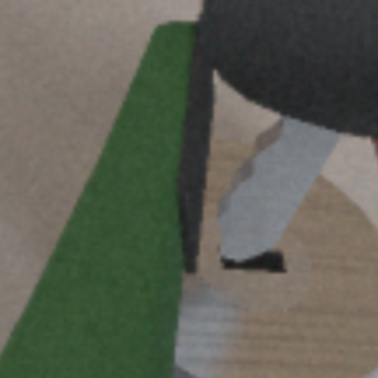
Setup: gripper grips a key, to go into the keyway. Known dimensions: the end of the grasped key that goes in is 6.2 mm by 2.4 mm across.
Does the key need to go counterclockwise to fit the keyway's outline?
Yes

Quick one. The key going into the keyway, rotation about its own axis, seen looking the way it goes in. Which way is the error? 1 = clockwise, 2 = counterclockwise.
1

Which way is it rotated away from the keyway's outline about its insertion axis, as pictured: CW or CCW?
CW

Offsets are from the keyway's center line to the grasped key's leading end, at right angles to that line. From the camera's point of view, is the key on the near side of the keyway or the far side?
The near side.

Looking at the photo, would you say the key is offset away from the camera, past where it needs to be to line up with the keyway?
No

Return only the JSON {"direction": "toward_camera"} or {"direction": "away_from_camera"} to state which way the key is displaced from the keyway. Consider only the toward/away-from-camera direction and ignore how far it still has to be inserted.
{"direction": "toward_camera"}

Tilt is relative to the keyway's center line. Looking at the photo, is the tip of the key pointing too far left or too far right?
It's pointing too far left.

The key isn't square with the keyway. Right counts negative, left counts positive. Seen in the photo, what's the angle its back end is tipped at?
-3.3°

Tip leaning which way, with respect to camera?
Away from the camera.

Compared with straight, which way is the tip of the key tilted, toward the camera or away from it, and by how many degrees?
Away from the camera, 5.3°

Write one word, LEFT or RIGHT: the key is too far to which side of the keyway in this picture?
LEFT
